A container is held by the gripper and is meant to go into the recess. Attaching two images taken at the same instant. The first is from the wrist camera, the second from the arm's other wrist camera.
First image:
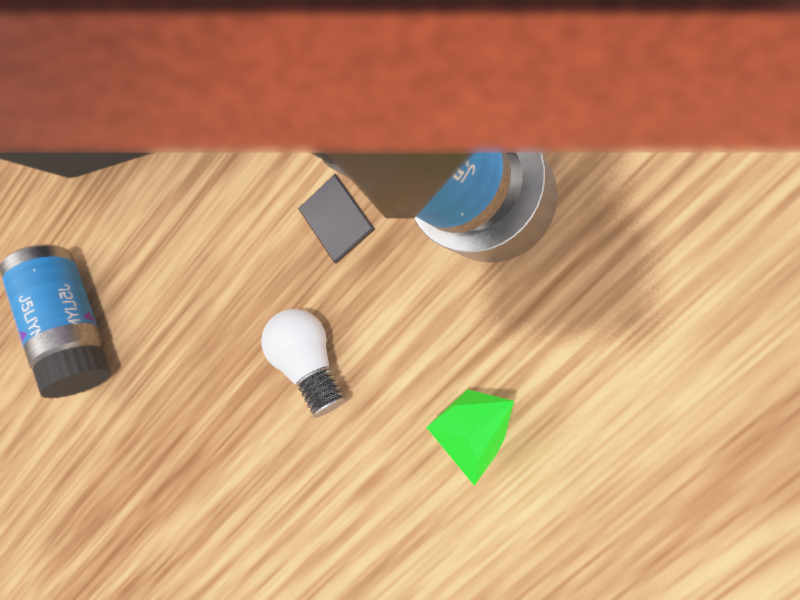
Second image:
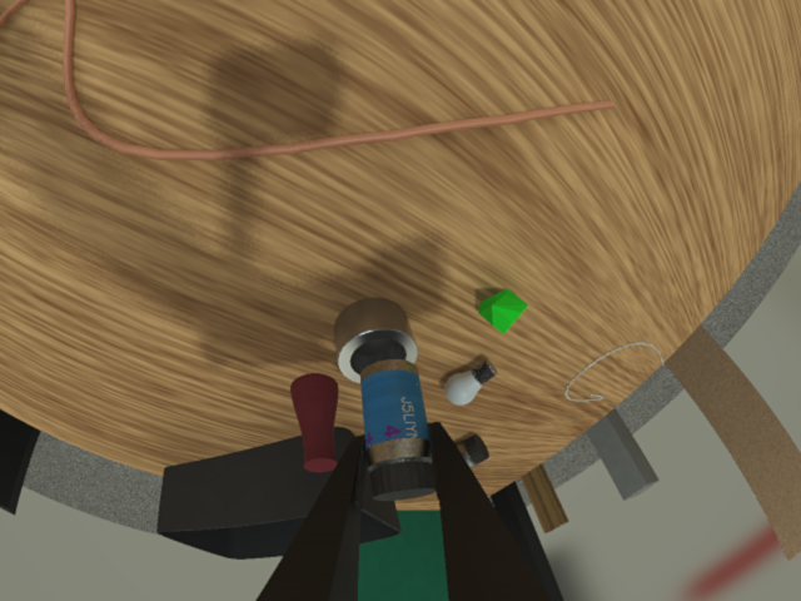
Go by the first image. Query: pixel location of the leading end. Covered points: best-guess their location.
[464, 185]

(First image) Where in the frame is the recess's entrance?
[472, 181]

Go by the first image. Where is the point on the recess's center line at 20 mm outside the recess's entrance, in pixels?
[452, 163]

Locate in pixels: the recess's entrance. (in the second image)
[378, 359]

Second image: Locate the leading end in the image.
[388, 371]

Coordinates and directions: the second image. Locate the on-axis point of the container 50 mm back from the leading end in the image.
[401, 464]

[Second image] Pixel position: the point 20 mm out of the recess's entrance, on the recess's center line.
[385, 388]

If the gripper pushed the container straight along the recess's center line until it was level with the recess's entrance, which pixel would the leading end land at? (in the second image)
[385, 356]

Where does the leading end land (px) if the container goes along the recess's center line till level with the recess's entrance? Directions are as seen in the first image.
[474, 193]

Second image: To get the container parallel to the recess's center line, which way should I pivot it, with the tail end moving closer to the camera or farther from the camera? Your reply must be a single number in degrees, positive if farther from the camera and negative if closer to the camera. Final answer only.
-9

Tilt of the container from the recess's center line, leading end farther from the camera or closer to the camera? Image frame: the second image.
closer

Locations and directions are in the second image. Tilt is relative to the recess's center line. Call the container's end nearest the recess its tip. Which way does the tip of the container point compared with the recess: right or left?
Right

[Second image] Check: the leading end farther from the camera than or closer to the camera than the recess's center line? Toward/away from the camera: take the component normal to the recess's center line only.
closer
